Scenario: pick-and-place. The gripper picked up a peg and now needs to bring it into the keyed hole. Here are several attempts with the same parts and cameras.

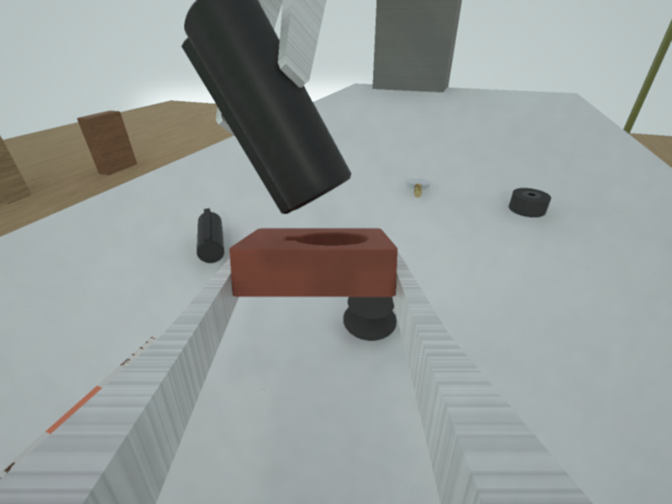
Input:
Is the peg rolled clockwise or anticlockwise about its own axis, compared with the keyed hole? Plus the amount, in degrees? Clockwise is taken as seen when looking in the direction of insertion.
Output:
Clockwise, 20.4°
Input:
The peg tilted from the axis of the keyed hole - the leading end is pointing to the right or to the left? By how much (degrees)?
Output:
Right, 29.4°
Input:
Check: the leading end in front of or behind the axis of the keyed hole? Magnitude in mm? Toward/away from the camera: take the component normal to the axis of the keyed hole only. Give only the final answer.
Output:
In front, 4.5 mm
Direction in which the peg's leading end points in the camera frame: [0.49, 0.85, 0.19]

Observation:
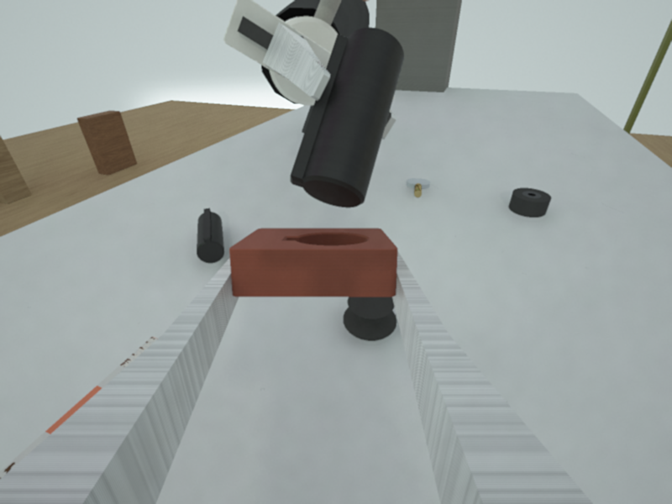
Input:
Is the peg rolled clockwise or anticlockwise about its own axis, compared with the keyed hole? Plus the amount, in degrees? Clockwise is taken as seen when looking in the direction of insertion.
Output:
Anticlockwise, 4.8°
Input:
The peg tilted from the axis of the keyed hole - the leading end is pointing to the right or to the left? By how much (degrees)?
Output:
Left, 16.0°
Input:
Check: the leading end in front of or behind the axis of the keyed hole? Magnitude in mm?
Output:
Behind, 3.5 mm
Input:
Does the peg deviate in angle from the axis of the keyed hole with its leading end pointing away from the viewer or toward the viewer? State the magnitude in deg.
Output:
Toward, 24.6°
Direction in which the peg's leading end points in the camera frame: [-0.27, 0.94, -0.21]

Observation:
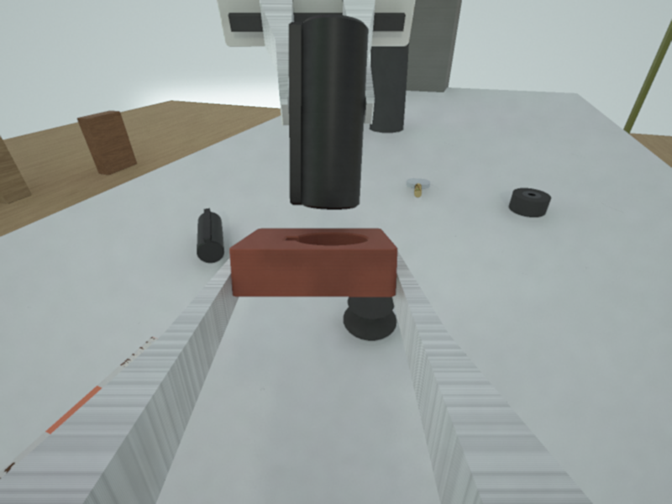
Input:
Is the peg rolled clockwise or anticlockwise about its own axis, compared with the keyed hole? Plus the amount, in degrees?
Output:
Anticlockwise, 3.5°
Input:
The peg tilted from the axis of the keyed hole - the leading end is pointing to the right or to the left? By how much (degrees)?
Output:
Left, 1.8°
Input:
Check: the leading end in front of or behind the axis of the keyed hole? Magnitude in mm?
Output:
Behind, 17.7 mm
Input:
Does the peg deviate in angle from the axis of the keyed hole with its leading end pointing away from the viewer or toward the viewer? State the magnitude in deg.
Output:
Away, 4.2°
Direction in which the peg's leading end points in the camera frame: [-0.03, 0.96, 0.29]
